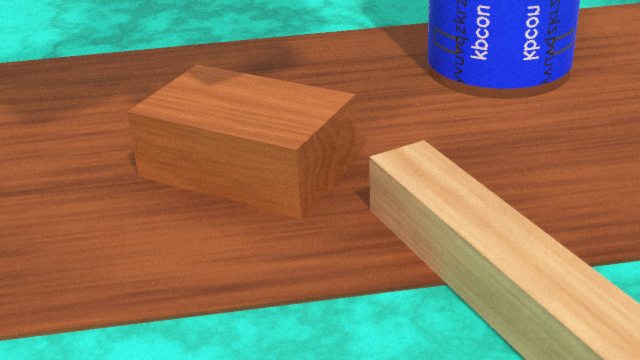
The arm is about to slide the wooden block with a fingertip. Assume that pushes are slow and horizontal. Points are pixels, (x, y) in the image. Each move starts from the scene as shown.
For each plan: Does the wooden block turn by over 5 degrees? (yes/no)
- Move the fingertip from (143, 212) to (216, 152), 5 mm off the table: yes
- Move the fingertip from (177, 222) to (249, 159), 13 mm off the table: yes
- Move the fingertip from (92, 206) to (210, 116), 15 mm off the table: yes
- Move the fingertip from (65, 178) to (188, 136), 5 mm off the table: yes
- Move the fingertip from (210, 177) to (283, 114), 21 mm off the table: yes
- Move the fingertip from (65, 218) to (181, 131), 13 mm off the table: yes
